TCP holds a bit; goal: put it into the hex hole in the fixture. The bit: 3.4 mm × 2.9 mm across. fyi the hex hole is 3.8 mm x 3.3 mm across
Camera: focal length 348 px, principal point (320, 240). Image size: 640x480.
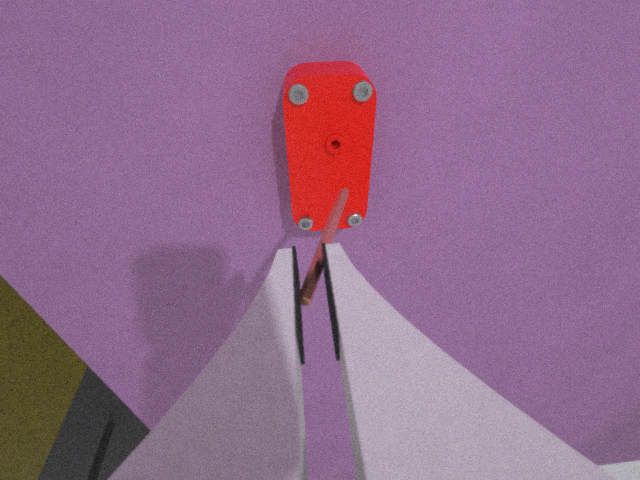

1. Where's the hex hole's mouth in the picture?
(335, 145)

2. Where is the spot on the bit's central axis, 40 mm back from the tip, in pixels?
(308, 287)

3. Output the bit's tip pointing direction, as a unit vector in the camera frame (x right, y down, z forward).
[0.25, -0.66, 0.70]

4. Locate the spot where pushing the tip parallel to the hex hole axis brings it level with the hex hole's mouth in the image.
(332, 149)

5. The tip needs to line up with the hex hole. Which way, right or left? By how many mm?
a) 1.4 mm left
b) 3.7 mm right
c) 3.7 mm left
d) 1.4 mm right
d

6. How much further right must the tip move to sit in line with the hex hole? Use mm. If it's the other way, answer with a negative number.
1.4

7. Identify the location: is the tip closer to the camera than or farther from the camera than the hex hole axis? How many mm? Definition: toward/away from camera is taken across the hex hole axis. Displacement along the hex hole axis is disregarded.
farther, 1.6 mm

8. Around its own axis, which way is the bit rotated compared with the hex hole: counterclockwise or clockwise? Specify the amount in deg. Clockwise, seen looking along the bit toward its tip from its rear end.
Can't tell exactly from this view: probably between 8° clockwise and 21° counterclockwise. A closer look or another angle would help.
